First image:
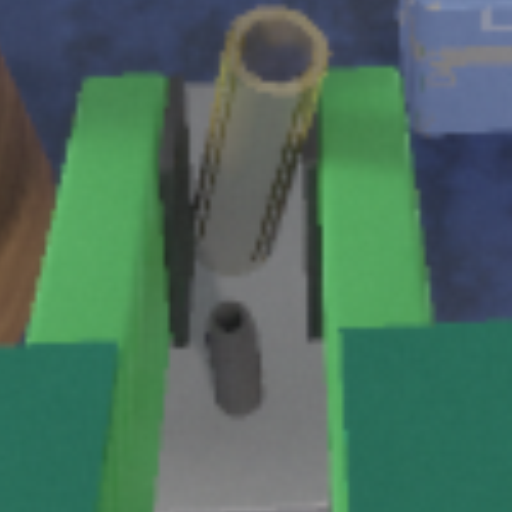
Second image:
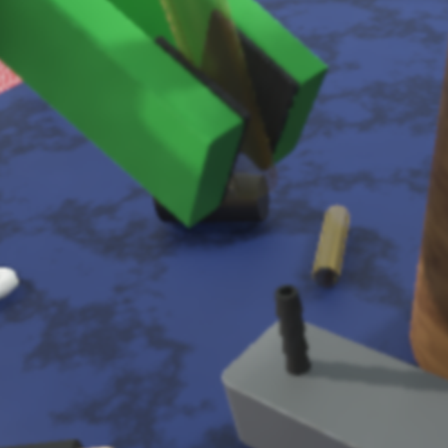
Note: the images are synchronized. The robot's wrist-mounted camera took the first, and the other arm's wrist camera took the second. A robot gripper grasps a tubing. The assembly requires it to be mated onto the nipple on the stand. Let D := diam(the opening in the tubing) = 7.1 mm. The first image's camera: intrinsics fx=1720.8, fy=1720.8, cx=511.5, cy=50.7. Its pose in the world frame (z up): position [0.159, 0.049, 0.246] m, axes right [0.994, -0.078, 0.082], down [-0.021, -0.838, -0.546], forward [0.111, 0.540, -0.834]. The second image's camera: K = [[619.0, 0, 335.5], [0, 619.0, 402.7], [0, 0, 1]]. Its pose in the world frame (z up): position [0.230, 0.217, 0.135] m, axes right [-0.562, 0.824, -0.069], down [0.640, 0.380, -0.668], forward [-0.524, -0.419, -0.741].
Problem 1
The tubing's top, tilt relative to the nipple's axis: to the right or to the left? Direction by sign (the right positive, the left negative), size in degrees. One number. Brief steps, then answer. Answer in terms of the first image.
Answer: Leading end at (231, 237)
30 mm back along its center line: (265, 100)
If it were straight, that would be at (214, 94)
The difference has a component of 49.8 px to the right
At about 10.59 px/mm, that's 49.8 / 10.59 = 4.7 mm
Its top leans asin(4.7 / 30) = 9° that way, so its leading end points to the left
Answer: 9
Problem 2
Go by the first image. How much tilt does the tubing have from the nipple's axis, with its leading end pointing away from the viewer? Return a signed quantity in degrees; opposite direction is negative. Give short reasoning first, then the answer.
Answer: Leading end at (231, 237)
30 mm back along its center line: (265, 100)
If it were straight, that would be at (214, 94)
The difference has a component of 10.3 px toward the viewer
At about 8.9 px/mm, that's 10.3 / 8.9 = 1.2 mm
Its top leans asin(1.2 / 30) = 2° that way, so its leading end points away from the viewer
Answer: 2
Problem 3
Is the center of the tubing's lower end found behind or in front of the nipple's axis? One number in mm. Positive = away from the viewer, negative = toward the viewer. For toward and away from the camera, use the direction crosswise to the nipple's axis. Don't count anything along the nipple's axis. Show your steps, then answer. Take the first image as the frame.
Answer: The first image: leading end at (231, 237), nipple at (229, 319)
The second image: leading end at (255, 184), nipple at (286, 291)
Let g be the gap along the axis, d the offset away from the first image's camera, and s the offset to the right in the first image
s ≈ 1.3 mm
In the first image it looks 8.8 mm out along the axis: 0.42 g + 0.91 d - 0.01 s = 8.8
In the second image it looks 21.1 mm out along the axis: 0.8 g - 0.35 d - 0.49 s = 21.1
Solving: g = 26.1 mm, d = -2.4 mm
Answer: -2.4
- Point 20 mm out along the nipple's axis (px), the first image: (219, 246)
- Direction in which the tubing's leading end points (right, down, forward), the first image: [-0.24, 0.53, 0.82]
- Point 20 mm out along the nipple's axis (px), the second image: (273, 212)
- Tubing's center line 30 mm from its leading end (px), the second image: (201, 21)
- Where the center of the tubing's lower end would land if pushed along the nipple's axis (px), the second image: (274, 292)
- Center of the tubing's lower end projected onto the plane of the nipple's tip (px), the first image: (242, 335)
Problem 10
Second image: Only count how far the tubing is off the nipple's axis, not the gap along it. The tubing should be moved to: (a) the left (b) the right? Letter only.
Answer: b
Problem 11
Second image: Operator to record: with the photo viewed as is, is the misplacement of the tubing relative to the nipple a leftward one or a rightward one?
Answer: Leftward
